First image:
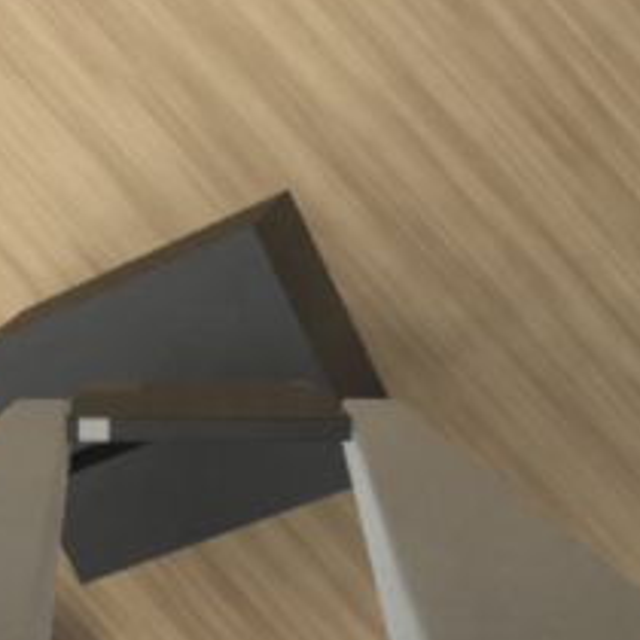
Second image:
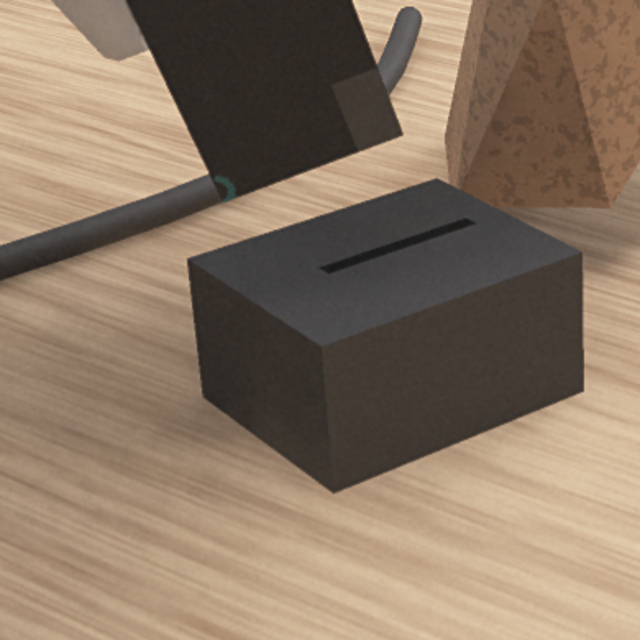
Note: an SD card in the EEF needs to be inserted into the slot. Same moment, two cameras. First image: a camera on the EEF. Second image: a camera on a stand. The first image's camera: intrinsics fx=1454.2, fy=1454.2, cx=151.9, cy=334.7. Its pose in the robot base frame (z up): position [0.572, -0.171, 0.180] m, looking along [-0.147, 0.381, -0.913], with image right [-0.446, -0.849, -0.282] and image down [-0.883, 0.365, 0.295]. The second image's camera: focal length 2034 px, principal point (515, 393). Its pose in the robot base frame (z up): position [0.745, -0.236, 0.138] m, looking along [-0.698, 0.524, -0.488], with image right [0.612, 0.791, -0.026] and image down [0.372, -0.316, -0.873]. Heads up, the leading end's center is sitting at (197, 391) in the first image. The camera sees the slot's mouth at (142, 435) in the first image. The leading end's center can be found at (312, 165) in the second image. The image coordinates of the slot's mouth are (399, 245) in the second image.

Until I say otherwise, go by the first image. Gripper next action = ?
Tilt the SD card's rear end 16° left and 14° down in the image, pivoting on its leading end. Turn it 26° counterclockwise, as seen from its rear end. Move the SD card 12 mm left and 13 mm down in the image. Then slide it straight in.
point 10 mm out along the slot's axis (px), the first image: (118, 466)
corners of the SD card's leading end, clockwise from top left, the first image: (84, 381), (311, 381), (311, 401), (84, 401)
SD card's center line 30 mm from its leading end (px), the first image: (208, 426)
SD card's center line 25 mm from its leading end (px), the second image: (243, 5)
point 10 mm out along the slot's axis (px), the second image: (395, 176)
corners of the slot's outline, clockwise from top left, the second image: (318, 267), (466, 217), (477, 223), (328, 274)
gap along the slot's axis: 18 mm
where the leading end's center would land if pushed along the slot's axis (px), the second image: (323, 296)
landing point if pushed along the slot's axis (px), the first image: (237, 339)

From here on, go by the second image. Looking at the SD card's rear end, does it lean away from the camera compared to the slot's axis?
no

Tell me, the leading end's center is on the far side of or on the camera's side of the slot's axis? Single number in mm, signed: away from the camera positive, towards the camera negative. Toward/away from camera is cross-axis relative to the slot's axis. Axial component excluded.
-14

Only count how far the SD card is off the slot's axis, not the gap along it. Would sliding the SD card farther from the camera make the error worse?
No
